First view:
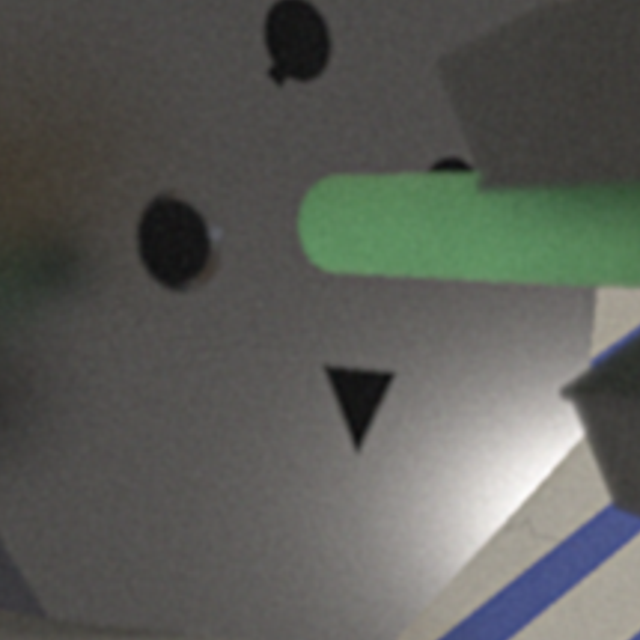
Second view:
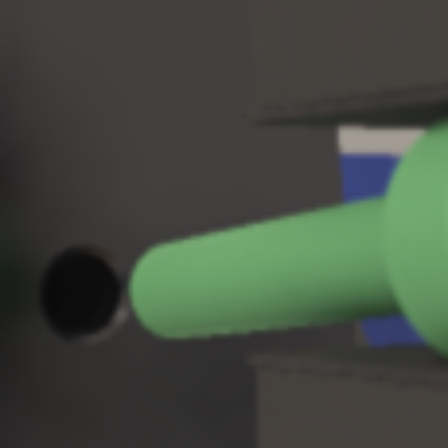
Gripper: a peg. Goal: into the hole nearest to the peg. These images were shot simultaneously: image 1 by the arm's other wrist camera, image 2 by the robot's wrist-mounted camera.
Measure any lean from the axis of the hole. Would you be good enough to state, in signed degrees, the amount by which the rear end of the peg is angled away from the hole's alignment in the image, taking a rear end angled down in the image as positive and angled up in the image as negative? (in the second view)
-5°
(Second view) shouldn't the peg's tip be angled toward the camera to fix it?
no
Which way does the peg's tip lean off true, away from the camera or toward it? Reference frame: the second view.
Toward
